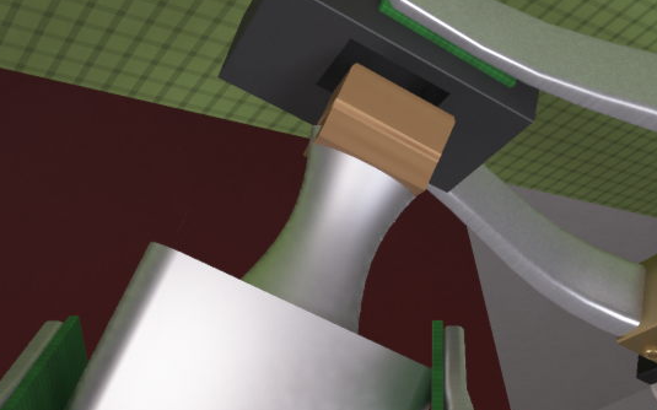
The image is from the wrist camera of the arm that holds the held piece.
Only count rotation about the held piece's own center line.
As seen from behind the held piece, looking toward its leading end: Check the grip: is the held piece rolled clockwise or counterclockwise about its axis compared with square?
Clockwise
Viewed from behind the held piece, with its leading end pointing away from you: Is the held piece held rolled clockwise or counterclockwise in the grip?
Clockwise
